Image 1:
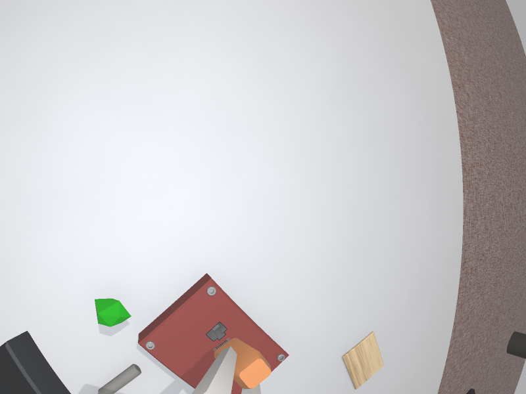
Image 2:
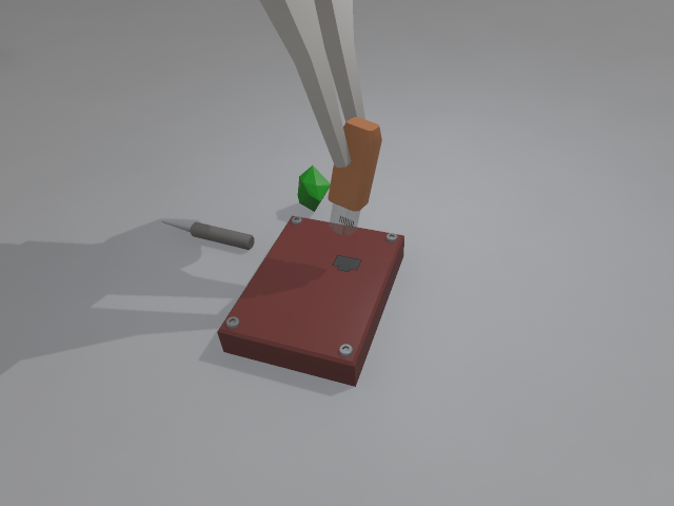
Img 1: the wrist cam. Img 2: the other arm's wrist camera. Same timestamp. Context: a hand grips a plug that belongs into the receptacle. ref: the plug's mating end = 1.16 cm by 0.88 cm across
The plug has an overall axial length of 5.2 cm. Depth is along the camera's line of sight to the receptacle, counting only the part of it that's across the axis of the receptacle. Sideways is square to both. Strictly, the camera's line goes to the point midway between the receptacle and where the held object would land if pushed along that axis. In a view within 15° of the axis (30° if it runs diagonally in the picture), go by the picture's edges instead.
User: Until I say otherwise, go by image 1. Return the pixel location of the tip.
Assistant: (223, 347)
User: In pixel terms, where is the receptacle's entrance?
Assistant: (216, 331)
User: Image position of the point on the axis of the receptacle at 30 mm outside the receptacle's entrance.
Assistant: (229, 352)
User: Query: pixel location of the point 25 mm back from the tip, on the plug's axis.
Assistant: (236, 358)
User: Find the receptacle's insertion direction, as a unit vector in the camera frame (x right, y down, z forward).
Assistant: [-0.38, 0.03, 0.93]
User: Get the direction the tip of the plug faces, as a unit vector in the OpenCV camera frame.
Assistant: [-0.37, 0.27, 0.89]
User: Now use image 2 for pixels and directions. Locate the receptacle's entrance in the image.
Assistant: (347, 262)
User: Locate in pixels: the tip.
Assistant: (342, 228)
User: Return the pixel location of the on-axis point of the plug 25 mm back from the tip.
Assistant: (351, 182)
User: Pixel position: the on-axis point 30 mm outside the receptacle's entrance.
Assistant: (344, 215)
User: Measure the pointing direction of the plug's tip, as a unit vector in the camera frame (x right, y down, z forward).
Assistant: [-0.16, 0.80, 0.57]
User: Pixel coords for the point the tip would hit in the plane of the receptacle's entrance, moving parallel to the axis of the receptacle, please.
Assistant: (344, 262)
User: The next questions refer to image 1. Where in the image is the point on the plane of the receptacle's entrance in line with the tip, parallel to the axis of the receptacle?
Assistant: (215, 332)
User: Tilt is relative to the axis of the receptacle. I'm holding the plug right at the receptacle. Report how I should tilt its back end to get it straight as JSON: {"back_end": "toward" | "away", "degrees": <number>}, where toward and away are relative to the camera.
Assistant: {"back_end": "away", "degrees": 13}
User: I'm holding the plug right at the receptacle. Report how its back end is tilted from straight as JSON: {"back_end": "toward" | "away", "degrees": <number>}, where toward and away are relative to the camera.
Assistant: {"back_end": "toward", "degrees": 13}
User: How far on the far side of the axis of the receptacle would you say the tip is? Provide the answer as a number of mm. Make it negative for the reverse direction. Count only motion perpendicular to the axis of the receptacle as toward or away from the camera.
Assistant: 0.3
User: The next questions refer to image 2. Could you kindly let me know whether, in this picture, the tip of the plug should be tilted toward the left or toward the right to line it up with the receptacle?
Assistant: The tip should be tilted toward the right.
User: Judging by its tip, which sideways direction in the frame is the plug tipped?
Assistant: Left
